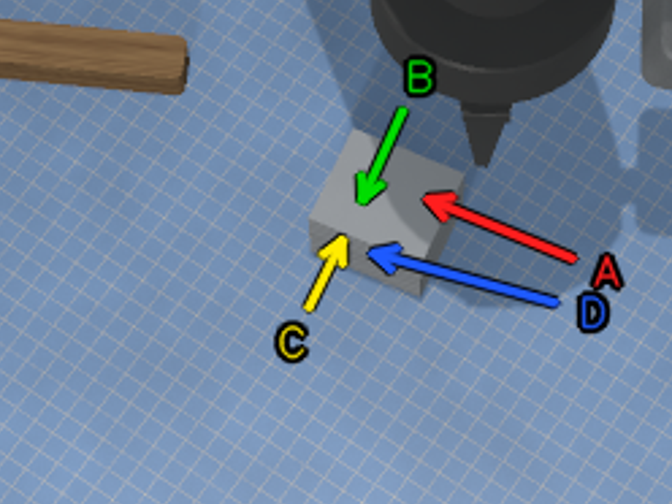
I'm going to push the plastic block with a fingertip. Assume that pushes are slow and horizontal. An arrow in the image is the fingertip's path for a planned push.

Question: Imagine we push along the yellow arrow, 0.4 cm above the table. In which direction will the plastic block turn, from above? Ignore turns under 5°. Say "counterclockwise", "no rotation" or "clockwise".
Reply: clockwise
